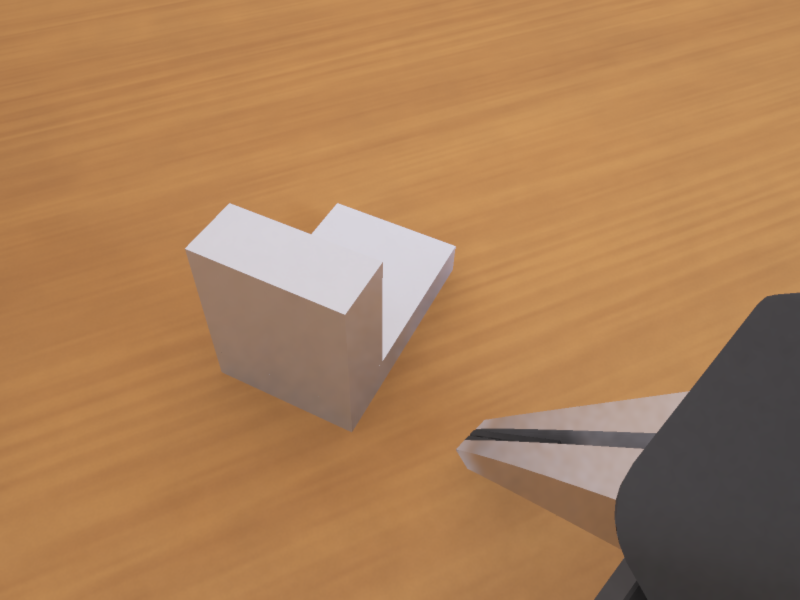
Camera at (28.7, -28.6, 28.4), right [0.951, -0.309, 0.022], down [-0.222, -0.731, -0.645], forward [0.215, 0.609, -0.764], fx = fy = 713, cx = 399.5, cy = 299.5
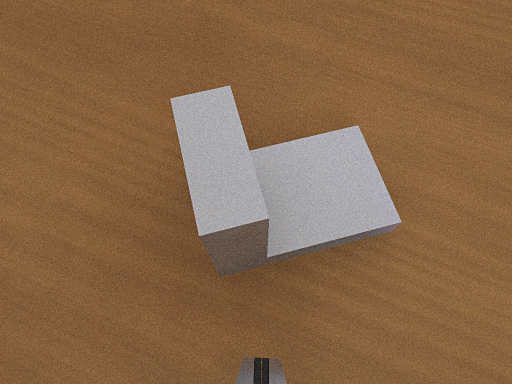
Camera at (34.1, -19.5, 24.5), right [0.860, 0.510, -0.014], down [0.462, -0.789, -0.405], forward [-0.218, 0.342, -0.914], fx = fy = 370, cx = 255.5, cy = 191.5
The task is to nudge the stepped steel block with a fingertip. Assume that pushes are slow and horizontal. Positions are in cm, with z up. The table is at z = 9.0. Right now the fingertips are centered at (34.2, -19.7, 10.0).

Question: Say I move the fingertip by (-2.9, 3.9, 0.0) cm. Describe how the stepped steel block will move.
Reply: It slides, and turns clockwise by about 10° (seen from above).
